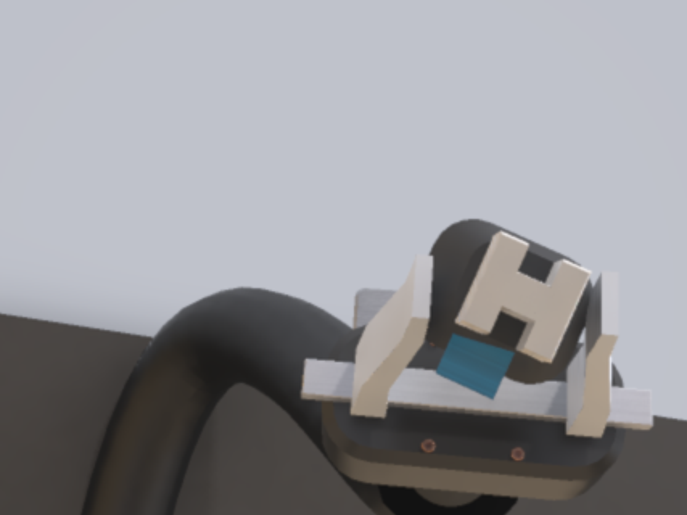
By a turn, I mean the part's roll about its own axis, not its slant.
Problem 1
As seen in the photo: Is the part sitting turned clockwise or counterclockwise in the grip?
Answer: Clockwise

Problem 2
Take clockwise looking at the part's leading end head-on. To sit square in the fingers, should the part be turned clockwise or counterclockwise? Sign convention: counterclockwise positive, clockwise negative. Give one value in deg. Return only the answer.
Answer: 19.1

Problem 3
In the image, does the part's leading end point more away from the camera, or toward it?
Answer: Toward
